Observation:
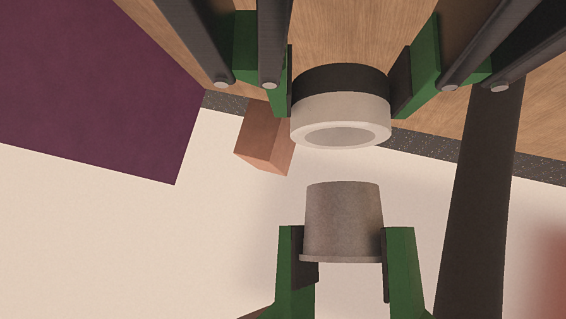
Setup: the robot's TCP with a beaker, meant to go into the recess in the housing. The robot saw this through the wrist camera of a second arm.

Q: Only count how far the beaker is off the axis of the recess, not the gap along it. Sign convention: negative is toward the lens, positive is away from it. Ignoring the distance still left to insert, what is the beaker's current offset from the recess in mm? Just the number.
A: -7.7

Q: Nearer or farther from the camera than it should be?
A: nearer

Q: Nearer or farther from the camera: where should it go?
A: farther

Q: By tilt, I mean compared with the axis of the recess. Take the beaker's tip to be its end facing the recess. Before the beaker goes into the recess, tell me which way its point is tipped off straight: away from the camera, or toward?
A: Away

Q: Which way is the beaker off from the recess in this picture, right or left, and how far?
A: Right, 0.8 mm
